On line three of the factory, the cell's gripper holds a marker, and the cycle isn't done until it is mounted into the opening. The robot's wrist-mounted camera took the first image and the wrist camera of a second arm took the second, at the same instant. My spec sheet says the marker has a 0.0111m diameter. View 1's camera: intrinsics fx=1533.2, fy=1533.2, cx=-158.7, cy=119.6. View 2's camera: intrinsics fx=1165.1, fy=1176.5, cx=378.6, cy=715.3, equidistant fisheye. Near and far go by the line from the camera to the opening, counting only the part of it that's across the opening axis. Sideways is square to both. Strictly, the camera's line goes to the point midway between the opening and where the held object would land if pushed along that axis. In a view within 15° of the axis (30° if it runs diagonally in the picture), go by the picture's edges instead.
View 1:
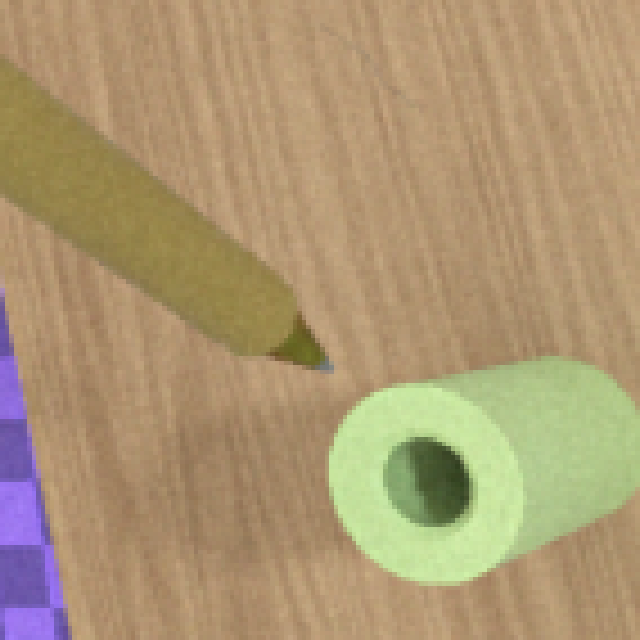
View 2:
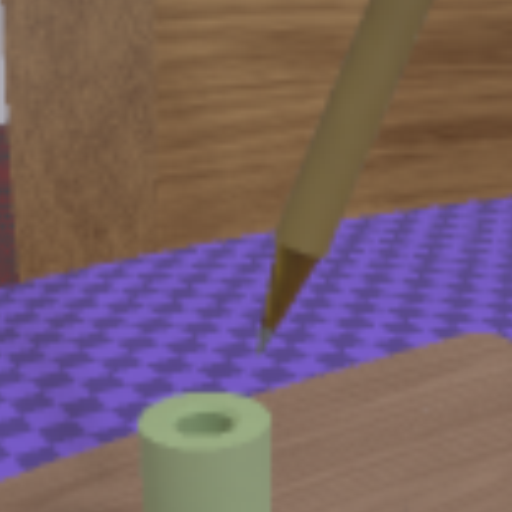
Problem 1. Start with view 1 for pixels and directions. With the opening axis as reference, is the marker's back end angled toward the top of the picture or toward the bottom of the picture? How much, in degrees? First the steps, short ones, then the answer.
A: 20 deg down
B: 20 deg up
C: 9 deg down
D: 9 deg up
Leading end at [330, 369]
50 mm back along its center line: [143, 232]
If it were straight, that would be at [123, 403]
The difference has a component of 160.7 px toward the top of the picture
At about 9.42 px/mm, that's 160.7 / 9.42 = 17.1 mm
Its back end leans asin(17.1 / 50) = 20° that way, so its leading end points toward the bottom of the picture
Answer: B
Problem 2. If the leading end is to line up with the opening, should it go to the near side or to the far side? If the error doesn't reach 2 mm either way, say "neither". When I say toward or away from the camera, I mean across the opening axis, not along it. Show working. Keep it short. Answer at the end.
View 1: leading end at [330, 369], opening at [422, 483]
View 2: leading end at [258, 354], opening at [204, 419]
Let g be the gap along the axis, d the offset away from view 1's camera, and s the offset downward in view 1
s ≈ -16.6 mm
In view 1 it looks 5.0 mm out along the axis: 0.4 g + 0.91 d + 0.09 s = 5.0
In view 2 it looks 12.5 mm out along the axis: 0.9 g + 0.35 d - 0.26 s = 12.5
Solving: g = 7.6 mm, d = 3.8 mm
Answer: near side
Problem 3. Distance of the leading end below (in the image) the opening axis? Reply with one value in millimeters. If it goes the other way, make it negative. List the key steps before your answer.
Leading end at [330, 369], opening at [422, 483]
Gap along the axis ≈ 7.6 mm
Pushed straight in, it lands at [355, 364]
Its miss has a component of 131.5 px toward the top of the picture
Scale that way ≈ 7.9 px/mm
Offset = 131.5 / 7.9 = 16.6 mm
Answer: -16.6
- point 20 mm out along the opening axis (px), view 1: [356, 505]
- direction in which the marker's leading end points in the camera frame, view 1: [0.62, 0.41, 0.67]
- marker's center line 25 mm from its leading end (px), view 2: [303, 237]
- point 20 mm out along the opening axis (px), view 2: [202, 321]
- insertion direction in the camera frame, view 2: [-0.05, 0.76, 0.64]
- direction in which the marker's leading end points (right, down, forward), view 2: [-0.37, 0.80, 0.47]
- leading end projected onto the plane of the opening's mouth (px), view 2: [258, 389]
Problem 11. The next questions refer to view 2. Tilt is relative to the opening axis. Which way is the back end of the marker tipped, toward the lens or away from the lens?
Away from the lens
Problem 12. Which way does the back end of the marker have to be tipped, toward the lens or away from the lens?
Toward the lens
